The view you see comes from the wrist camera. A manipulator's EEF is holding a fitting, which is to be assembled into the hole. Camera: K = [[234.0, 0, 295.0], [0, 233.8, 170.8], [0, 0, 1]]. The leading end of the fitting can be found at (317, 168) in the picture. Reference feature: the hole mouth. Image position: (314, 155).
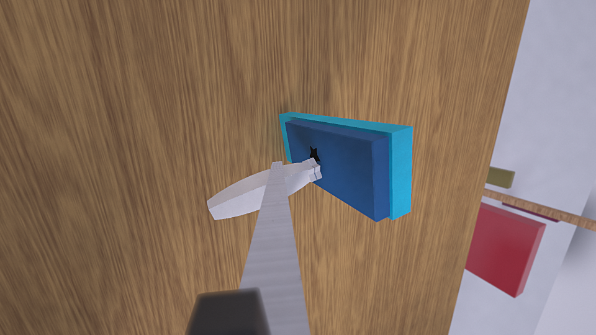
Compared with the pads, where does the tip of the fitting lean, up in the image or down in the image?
Up
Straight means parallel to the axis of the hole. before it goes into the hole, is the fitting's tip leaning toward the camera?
yes
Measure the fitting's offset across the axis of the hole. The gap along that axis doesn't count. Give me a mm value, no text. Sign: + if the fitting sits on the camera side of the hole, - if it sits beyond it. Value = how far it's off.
3.5
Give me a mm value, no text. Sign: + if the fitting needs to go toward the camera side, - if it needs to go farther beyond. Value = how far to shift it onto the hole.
-3.5
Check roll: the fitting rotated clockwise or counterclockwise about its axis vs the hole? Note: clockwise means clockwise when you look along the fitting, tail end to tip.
Clockwise
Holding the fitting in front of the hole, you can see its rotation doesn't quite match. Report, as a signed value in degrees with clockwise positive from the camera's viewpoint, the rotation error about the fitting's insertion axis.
+23 degrees
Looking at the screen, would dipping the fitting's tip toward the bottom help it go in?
Yes
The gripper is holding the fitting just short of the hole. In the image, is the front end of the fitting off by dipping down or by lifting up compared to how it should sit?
up
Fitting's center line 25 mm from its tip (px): (286, 180)
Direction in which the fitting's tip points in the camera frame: [0.90, -0.35, 0.26]
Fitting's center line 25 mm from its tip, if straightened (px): (286, 178)
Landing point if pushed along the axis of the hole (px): (320, 167)
